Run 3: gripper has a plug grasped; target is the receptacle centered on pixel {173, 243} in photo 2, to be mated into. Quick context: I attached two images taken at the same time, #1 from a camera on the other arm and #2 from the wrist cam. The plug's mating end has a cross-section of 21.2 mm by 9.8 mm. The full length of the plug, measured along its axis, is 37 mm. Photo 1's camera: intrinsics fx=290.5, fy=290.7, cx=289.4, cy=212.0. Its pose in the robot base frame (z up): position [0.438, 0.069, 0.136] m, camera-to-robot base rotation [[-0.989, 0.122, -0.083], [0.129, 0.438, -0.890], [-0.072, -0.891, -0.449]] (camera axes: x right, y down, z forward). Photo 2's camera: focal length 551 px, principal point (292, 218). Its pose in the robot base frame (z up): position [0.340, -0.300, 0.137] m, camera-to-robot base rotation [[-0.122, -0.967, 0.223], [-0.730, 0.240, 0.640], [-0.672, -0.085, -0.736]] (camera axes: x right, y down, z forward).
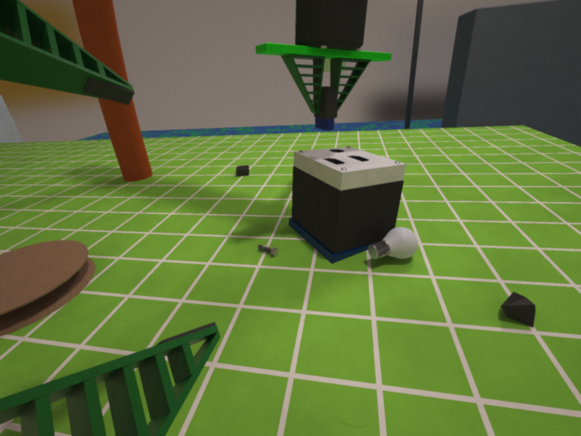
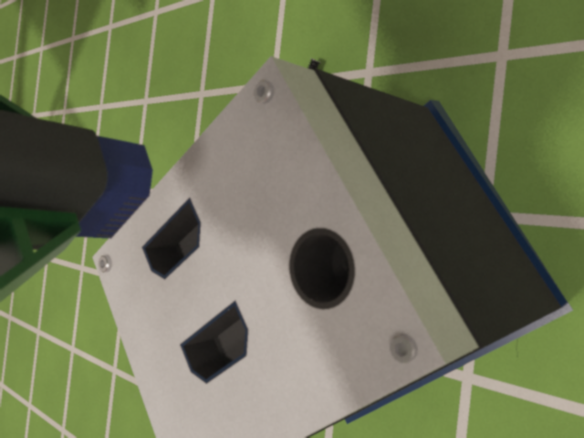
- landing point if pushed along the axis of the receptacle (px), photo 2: (222, 200)
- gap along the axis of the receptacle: 26.4 mm
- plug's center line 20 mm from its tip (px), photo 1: (325, 106)
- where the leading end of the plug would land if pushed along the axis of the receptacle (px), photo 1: (323, 156)
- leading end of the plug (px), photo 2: (124, 197)
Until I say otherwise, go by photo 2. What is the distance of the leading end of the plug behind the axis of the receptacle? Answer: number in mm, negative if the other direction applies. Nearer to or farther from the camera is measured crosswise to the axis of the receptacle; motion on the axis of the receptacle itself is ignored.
-18.3
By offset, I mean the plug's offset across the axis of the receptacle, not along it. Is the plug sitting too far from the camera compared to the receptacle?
No
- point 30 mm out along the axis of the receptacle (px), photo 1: (337, 127)
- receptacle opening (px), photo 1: (334, 161)
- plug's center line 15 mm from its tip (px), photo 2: (48, 189)
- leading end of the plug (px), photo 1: (325, 128)
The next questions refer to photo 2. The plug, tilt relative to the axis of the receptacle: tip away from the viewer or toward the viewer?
toward
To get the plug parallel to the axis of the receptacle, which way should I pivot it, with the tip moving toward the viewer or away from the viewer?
away
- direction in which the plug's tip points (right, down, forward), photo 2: [0.66, 0.07, 0.74]
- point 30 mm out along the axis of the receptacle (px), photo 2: (60, 248)
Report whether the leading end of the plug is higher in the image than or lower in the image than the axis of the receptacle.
higher
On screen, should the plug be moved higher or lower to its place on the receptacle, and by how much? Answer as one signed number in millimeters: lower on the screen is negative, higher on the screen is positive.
-10.2 mm
